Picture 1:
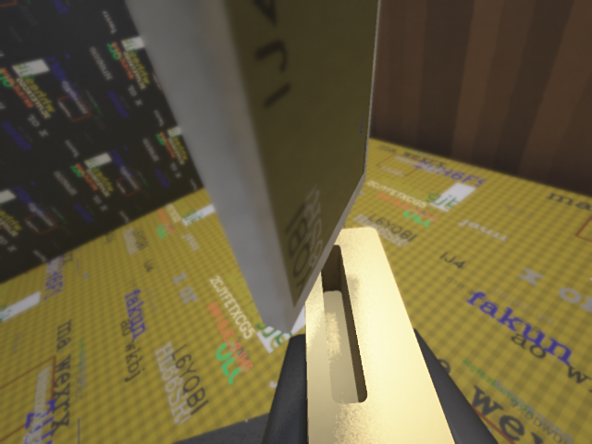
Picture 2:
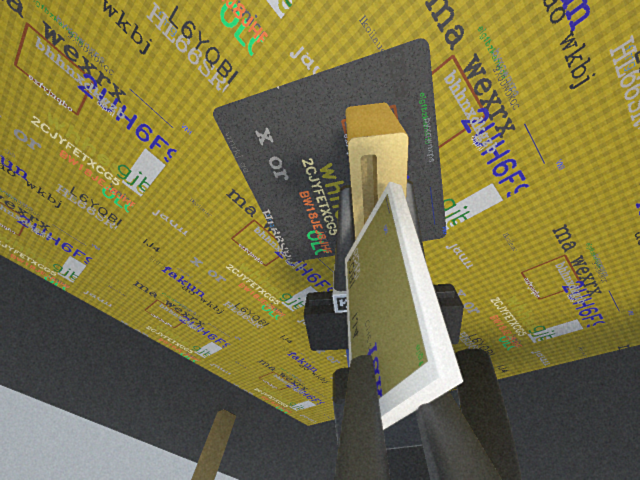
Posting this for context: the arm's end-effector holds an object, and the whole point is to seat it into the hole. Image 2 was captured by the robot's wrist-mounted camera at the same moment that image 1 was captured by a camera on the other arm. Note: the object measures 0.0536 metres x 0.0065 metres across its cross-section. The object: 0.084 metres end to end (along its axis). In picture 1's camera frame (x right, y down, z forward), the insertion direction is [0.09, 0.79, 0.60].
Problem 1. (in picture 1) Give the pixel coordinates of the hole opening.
(337, 303)
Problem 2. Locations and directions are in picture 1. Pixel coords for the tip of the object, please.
(325, 235)
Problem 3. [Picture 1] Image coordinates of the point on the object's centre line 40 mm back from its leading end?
(316, 60)
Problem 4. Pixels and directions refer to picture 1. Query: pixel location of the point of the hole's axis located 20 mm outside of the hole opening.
(335, 258)
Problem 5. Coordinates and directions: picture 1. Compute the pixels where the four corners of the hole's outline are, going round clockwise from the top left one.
(318, 245), (340, 244), (369, 402), (332, 404)
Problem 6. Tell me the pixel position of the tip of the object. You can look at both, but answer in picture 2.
(370, 226)
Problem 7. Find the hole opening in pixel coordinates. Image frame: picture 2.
(370, 201)
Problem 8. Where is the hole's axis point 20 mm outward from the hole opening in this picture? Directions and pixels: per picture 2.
(373, 219)
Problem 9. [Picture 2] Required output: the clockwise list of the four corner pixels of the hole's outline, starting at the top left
(360, 155), (376, 153), (378, 240), (365, 241)
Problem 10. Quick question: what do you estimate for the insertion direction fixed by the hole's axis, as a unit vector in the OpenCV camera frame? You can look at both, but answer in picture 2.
[0.03, -0.58, 0.81]
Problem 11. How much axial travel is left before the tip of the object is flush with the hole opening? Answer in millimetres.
27.8 mm
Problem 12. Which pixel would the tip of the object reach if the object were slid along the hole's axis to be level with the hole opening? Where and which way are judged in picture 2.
(366, 200)
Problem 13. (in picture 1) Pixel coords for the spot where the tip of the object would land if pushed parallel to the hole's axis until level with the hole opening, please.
(329, 301)
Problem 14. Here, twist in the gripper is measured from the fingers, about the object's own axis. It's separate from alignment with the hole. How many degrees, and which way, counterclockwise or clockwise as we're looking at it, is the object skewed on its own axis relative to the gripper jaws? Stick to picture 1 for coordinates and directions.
26 degrees clockwise
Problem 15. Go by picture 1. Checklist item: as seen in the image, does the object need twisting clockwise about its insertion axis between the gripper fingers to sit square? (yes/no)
No
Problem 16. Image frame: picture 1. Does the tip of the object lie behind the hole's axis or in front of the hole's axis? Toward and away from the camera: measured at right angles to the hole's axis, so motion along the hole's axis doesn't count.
behind
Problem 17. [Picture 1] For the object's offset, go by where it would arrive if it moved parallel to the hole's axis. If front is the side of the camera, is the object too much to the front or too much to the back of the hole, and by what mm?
Too much to the back, 0.9 mm.
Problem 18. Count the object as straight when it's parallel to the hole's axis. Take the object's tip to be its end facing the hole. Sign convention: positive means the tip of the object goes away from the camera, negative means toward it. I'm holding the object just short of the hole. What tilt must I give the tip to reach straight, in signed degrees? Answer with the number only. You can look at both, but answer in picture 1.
-7
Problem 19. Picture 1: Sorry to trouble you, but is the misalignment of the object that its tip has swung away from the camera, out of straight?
Yes
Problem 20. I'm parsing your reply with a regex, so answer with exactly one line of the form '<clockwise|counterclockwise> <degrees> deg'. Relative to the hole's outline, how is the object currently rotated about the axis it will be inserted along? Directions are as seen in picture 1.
clockwise 26 deg
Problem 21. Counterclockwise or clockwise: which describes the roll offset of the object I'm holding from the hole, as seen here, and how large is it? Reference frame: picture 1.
Clockwise, 26°.
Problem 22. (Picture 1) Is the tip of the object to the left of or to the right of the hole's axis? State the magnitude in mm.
left, 2.5 mm
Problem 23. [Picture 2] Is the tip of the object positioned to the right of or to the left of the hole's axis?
left
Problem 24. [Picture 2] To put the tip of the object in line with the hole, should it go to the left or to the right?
right
